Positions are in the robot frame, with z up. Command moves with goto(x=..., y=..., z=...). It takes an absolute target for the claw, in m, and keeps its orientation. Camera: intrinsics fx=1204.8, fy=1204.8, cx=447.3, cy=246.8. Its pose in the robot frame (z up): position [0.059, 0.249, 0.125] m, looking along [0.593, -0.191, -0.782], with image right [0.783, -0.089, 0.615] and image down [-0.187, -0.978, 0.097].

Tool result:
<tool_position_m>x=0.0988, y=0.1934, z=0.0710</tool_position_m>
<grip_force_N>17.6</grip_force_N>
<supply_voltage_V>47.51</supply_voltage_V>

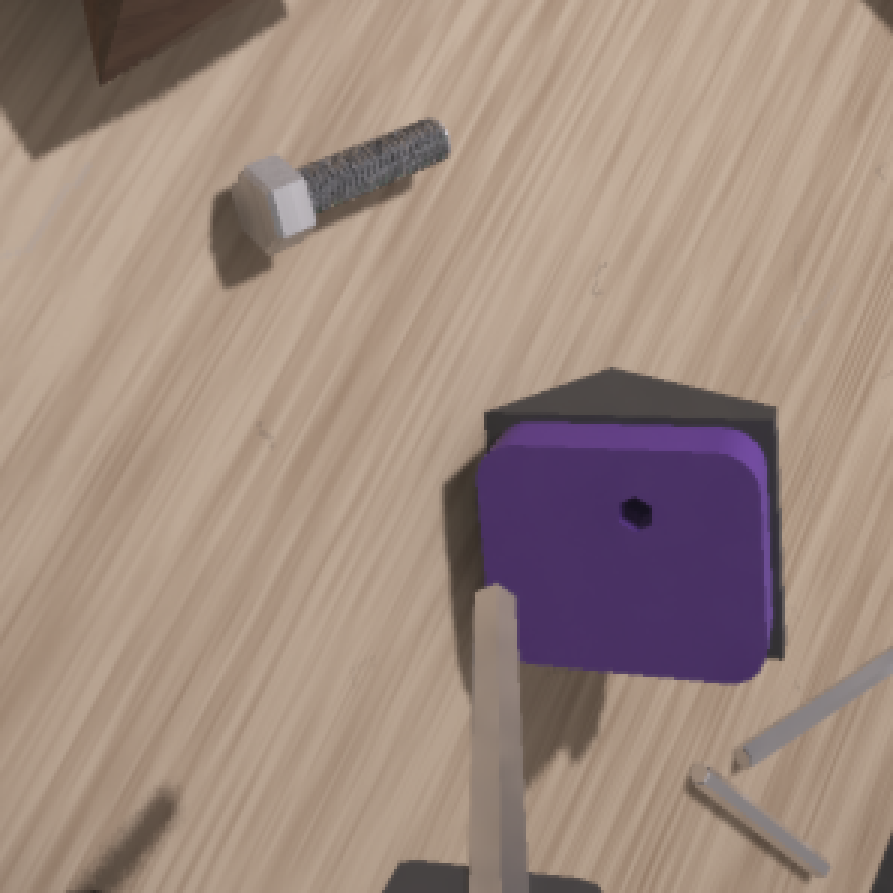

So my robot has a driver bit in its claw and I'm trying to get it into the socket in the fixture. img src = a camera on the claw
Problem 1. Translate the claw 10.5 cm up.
goto(x=0.0988, y=0.1934, z=0.1760)

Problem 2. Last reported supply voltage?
47.51 V
